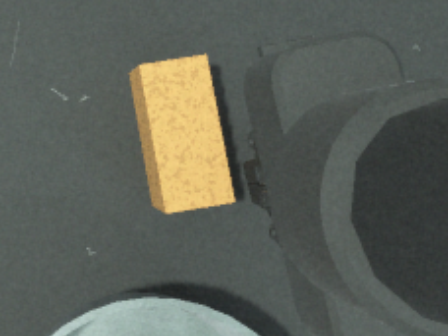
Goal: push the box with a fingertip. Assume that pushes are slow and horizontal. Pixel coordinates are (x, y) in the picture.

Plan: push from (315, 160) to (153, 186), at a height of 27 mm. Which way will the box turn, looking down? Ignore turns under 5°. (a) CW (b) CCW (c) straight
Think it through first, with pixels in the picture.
In the picture, it goes mostly left.
The center of mass is at (178, 133).
The push's line passes below the center of mass.
Pushing left, below the center of mass, turns it clockwise.
Answer: a
